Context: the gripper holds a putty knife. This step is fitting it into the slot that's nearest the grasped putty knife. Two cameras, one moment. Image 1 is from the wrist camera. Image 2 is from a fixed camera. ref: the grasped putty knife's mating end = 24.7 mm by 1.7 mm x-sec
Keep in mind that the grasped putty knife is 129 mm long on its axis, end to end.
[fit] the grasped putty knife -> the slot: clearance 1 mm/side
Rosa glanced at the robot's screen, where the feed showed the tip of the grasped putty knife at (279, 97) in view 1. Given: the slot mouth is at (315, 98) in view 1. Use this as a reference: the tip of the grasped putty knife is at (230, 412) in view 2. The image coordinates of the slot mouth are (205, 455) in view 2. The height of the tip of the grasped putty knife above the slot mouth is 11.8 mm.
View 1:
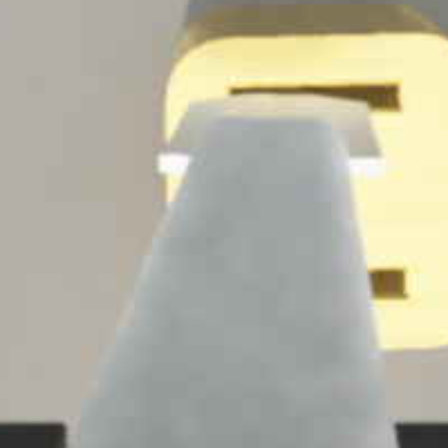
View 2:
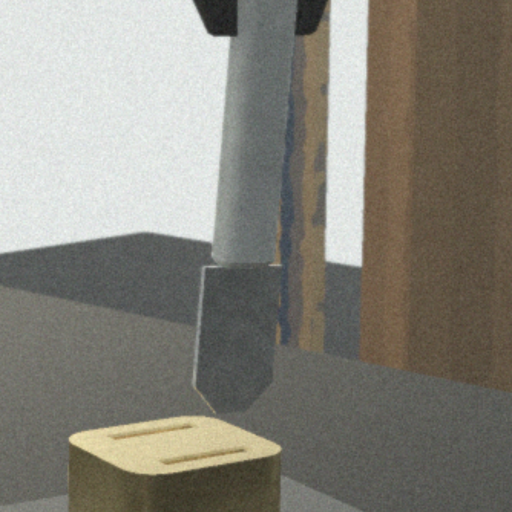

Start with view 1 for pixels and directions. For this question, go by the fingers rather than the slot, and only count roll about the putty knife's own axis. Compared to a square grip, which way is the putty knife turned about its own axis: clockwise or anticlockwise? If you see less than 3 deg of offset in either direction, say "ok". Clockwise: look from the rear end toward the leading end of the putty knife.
ok

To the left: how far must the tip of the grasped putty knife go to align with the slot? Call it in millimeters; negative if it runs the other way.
-6

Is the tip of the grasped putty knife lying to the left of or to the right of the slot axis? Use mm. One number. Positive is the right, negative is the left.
-6

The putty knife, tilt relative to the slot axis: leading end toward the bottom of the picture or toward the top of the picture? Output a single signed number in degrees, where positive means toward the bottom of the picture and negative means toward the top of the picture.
1

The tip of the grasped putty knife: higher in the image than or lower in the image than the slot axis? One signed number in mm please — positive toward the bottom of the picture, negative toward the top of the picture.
-3

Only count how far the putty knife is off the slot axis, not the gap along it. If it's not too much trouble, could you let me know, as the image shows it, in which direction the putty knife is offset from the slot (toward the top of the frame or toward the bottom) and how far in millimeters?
Toward the top of the frame, 3 mm

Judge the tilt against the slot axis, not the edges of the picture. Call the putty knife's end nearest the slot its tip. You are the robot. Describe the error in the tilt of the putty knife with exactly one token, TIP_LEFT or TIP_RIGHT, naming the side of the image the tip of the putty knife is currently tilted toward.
TIP_RIGHT

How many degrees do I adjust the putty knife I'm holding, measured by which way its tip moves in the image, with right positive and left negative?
-4°
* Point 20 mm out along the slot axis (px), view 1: (326, 128)
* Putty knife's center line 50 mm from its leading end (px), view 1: (268, 187)
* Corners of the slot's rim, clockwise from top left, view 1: (229, 88), (400, 84), (401, 108), (230, 112)
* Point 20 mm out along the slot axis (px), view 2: (206, 383)
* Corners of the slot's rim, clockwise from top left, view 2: (160, 460), (242, 446), (249, 449), (167, 463)
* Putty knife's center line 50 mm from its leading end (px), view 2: (245, 232)
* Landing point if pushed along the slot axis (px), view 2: (229, 454)
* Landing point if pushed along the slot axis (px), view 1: (275, 81)

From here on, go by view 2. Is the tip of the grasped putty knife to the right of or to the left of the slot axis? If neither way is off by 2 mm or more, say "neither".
Right
